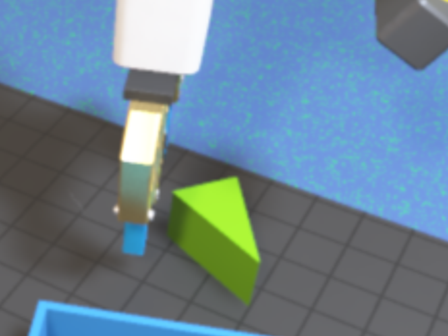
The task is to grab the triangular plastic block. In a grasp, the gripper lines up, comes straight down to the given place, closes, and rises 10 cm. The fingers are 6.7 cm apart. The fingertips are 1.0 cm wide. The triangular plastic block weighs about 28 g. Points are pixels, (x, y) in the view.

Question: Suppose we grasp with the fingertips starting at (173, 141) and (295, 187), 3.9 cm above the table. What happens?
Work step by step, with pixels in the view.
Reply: Way in: clear.
Between the pads: nothing. They close 0.9 cm short of it.
Answer: The fingers miss it, and close on air.
